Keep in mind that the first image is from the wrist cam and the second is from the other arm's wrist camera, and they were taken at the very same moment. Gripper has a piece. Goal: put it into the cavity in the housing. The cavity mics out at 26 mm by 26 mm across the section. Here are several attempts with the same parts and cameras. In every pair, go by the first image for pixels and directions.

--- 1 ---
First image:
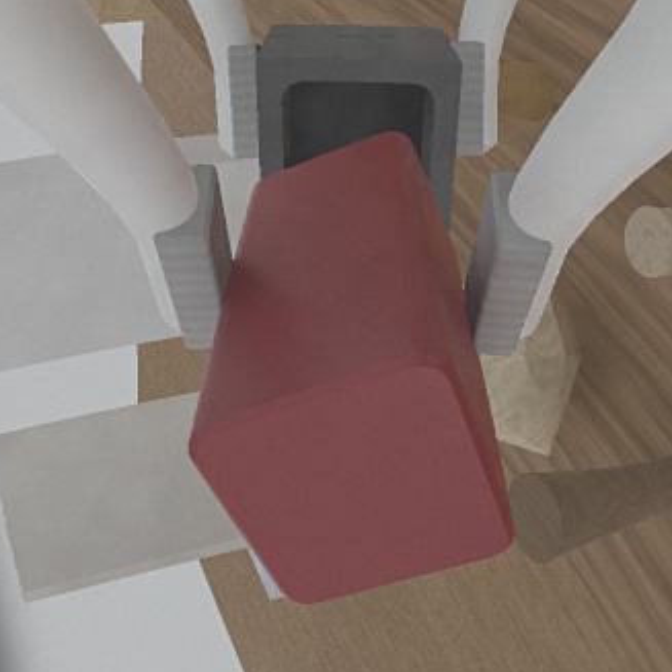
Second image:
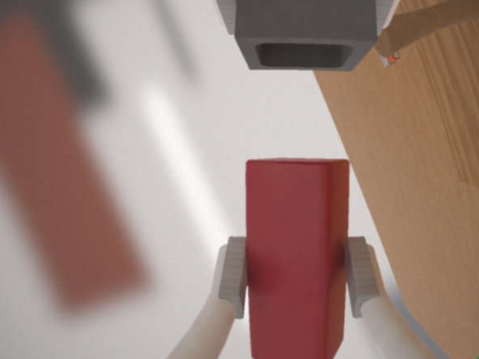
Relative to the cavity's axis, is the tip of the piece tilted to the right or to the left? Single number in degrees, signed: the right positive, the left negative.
0
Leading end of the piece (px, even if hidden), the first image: [356, 224]
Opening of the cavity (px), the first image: [357, 150]

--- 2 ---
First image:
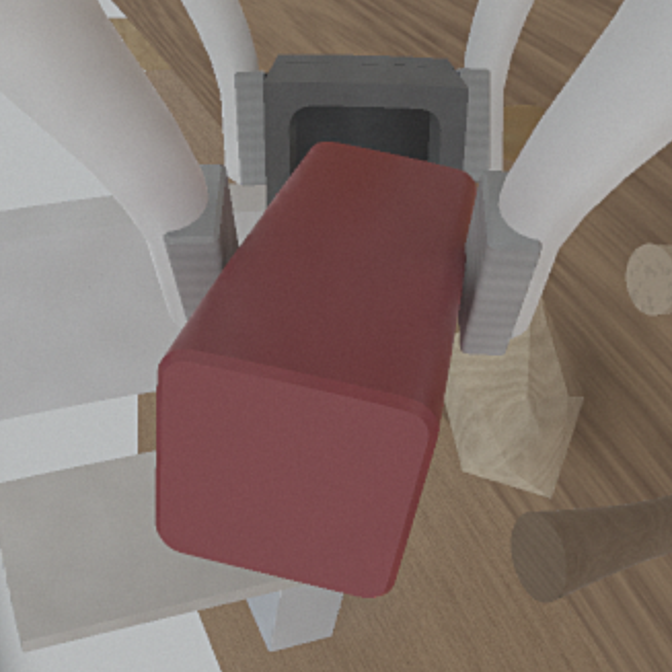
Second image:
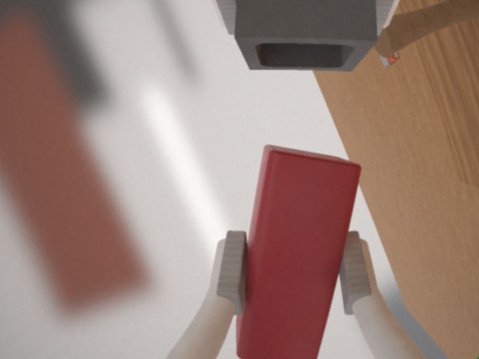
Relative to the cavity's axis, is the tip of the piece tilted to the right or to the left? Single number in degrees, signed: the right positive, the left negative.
10
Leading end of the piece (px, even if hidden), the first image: [381, 228]
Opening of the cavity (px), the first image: [364, 176]
